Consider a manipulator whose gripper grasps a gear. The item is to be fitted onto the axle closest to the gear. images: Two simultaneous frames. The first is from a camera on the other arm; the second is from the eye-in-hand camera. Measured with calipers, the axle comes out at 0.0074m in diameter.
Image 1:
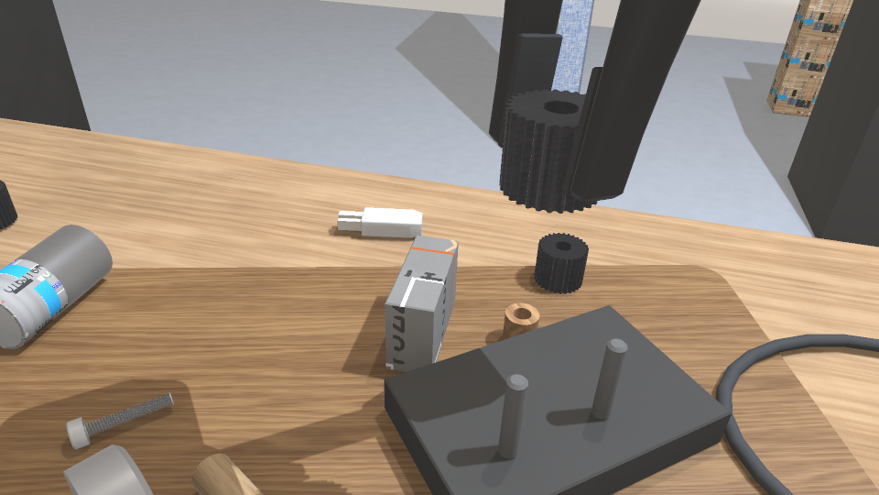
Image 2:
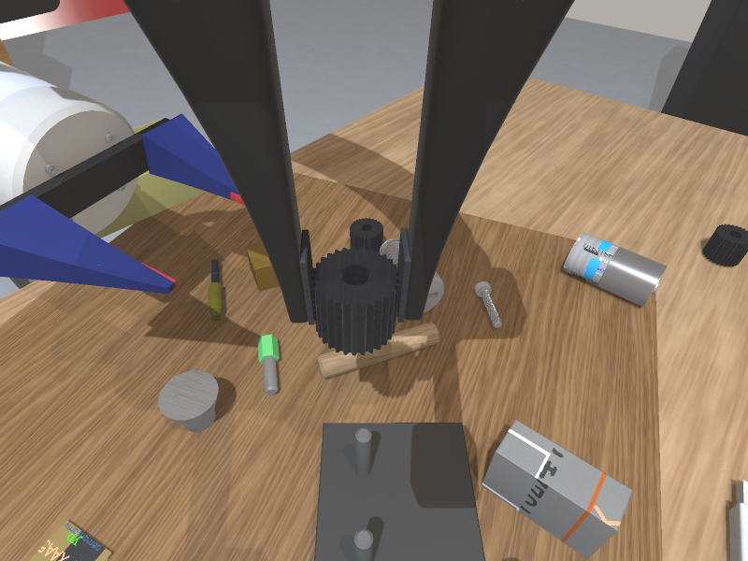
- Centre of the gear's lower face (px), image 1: (549, 188)
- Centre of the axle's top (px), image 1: (517, 379)
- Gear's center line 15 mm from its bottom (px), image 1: (557, 136)
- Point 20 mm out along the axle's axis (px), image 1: (524, 334)
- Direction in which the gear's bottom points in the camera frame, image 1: [-0.03, 0.84, 0.54]
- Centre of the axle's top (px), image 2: (363, 433)
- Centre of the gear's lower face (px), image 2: (355, 323)
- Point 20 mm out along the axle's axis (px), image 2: (363, 409)
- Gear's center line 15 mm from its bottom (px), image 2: (355, 292)
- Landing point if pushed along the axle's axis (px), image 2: (357, 433)
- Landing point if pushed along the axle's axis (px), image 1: (521, 385)
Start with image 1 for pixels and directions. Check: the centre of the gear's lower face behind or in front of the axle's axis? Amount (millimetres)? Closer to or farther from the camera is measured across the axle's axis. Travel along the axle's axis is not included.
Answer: 2 mm in front
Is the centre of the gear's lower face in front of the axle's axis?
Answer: Yes
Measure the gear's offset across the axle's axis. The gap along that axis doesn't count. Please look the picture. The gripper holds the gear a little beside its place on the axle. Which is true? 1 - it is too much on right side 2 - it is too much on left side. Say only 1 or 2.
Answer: 1
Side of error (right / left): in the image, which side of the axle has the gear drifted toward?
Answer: Right
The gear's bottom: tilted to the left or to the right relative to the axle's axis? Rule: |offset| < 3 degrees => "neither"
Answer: neither
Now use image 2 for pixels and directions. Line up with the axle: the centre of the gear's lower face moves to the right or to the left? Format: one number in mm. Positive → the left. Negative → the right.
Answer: -3
